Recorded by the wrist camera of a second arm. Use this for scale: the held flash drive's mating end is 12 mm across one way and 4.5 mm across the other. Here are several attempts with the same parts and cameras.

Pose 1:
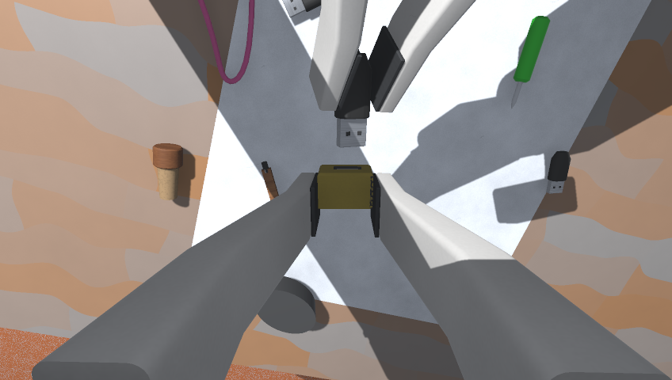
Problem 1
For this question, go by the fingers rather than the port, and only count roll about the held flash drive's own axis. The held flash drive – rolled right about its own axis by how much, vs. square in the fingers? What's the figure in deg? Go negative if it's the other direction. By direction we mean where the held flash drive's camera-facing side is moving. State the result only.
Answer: 0

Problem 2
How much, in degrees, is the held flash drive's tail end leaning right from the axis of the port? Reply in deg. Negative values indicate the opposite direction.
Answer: 1

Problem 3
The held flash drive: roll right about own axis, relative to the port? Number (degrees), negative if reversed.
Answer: 24

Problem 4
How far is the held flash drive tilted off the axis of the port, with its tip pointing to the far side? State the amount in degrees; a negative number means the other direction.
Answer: -1

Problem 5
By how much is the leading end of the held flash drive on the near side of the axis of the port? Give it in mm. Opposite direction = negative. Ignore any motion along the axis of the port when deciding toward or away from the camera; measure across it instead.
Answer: 1
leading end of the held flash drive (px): [351, 146]

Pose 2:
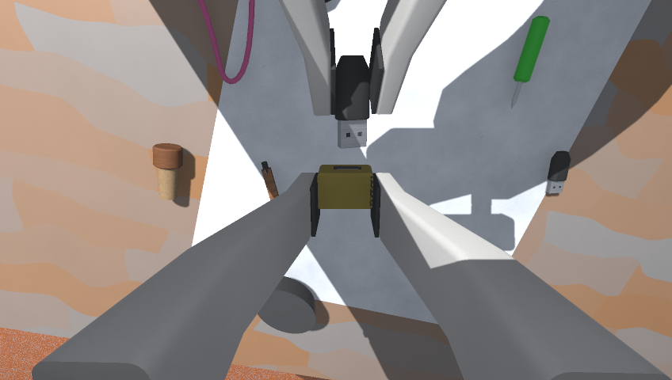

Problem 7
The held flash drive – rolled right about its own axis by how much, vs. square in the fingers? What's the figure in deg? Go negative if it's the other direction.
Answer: 16

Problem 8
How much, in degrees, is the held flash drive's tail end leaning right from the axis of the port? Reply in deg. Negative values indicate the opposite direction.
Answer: -1

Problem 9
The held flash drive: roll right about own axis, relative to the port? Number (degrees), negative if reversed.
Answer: 20

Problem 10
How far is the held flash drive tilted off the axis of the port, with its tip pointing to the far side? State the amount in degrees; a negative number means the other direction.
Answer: -1

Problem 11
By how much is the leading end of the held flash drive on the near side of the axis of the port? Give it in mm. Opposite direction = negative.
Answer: -2
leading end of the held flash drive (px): [352, 146]

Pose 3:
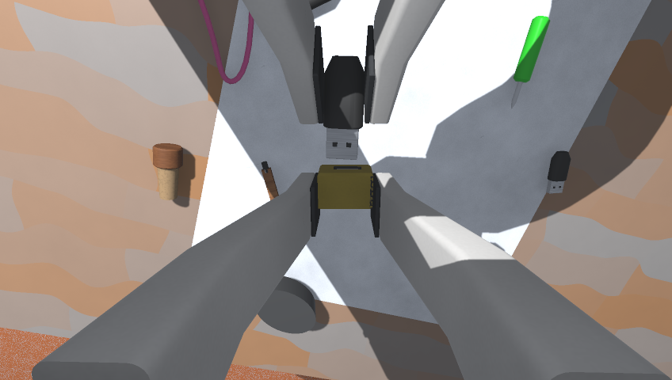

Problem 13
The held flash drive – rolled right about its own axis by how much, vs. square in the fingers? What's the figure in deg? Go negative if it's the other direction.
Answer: -5

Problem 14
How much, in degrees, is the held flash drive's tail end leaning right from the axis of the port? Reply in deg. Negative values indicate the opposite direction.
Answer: 2

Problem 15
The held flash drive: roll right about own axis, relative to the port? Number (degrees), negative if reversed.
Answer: -5

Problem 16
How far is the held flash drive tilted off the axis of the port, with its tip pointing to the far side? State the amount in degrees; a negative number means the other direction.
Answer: -1

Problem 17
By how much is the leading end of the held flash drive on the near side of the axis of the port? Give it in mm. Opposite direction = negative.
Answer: 15
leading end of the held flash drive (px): [341, 158]
